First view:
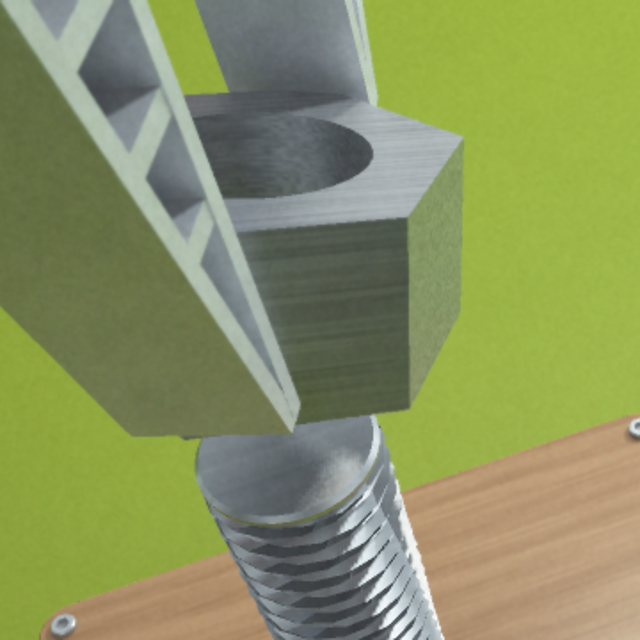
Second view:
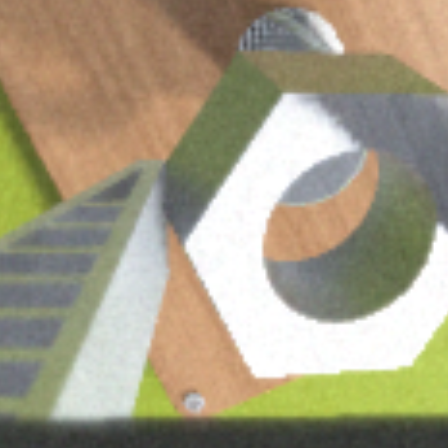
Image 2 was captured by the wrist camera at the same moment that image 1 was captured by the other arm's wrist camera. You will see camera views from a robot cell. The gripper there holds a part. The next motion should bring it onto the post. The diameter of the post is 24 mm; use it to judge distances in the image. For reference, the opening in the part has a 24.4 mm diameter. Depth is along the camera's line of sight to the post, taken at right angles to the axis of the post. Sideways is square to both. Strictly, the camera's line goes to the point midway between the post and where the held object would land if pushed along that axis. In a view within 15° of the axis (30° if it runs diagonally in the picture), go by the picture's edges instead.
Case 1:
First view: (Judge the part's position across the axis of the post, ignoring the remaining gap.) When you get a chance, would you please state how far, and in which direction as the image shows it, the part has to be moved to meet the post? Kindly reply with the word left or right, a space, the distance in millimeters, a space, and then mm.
left 2.4 mm
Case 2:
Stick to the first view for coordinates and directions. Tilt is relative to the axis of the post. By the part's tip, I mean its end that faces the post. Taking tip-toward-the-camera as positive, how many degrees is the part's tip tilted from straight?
13 degrees
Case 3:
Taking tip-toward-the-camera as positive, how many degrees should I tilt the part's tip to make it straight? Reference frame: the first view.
-13 degrees
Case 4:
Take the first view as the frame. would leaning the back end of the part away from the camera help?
no
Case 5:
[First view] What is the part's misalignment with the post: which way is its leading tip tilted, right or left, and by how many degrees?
Left, 14 degrees
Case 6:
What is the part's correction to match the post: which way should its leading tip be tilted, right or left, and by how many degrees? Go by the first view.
Right, 14 degrees
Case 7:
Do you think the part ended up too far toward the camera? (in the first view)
Yes
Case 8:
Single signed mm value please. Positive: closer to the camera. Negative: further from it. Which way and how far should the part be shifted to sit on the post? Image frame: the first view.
-1.2
